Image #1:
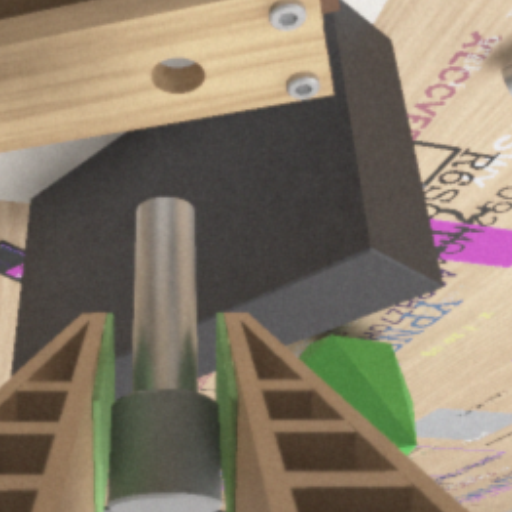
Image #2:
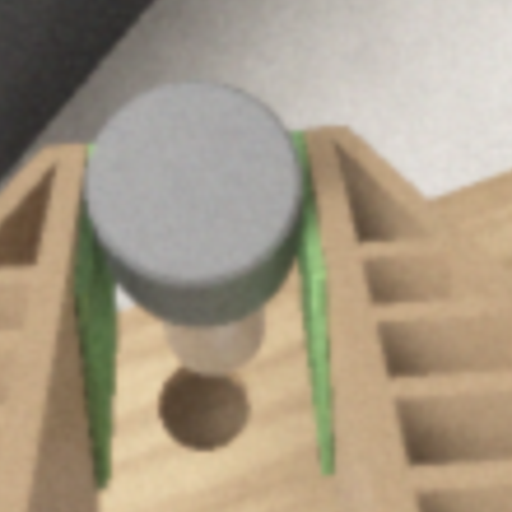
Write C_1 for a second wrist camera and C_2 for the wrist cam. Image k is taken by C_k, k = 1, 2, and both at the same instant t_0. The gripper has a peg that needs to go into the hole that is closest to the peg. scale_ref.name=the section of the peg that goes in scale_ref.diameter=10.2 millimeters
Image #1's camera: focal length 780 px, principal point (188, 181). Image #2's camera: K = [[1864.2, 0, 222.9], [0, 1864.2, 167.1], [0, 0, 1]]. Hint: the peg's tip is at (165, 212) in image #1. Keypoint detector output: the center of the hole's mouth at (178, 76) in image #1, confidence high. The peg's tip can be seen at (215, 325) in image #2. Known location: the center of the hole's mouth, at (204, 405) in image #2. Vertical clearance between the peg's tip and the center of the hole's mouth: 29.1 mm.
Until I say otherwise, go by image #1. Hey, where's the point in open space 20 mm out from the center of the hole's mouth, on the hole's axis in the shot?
(178, 161)
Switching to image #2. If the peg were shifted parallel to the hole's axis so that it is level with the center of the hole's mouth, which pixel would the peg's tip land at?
(223, 382)
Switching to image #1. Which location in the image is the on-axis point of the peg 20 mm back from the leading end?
(165, 318)
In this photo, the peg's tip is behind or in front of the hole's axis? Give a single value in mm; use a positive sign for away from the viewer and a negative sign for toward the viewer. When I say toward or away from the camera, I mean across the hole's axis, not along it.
2.5
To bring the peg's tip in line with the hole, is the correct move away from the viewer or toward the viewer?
toward
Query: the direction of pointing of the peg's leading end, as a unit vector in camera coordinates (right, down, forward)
[-0.01, -0.84, 0.55]
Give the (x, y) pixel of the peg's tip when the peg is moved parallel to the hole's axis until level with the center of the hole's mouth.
(165, 84)
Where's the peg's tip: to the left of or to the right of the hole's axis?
left
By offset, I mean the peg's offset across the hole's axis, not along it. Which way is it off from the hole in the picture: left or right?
Left
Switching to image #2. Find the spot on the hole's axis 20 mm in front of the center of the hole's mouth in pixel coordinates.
(196, 370)
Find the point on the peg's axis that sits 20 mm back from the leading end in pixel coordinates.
(207, 275)
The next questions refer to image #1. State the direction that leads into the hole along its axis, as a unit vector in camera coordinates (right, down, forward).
[-0.01, -0.84, 0.55]
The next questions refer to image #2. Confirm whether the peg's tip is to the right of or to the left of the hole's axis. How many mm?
2.2 mm right
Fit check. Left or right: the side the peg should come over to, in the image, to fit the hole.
Left
